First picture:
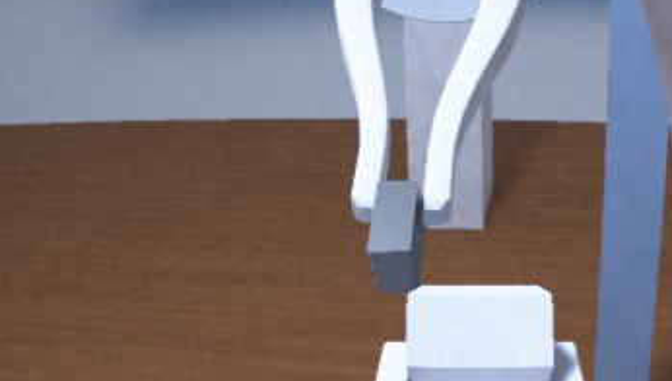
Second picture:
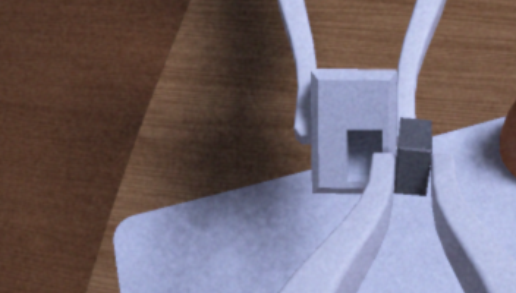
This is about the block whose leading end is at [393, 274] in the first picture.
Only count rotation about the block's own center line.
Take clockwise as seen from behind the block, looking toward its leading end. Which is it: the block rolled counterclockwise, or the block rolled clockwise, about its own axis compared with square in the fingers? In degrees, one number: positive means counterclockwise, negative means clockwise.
-5

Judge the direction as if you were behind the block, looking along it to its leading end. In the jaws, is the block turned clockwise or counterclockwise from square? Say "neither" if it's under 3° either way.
Clockwise

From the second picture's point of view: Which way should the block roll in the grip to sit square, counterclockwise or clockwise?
Counterclockwise
